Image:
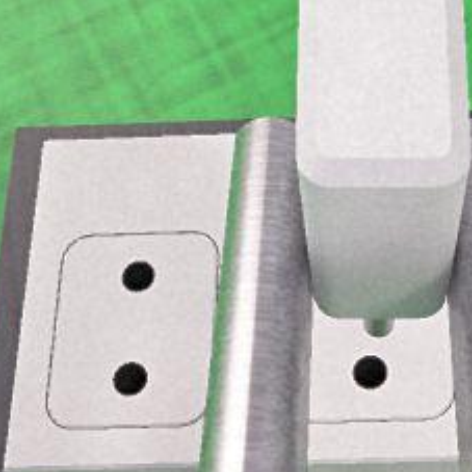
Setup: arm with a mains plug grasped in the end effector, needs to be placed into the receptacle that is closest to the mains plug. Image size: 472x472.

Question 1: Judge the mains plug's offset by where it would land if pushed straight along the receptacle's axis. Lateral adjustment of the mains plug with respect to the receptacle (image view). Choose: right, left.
Left
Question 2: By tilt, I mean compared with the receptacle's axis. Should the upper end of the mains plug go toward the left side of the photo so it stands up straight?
Yes
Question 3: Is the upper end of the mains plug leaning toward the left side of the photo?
No
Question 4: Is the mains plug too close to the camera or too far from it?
Too close
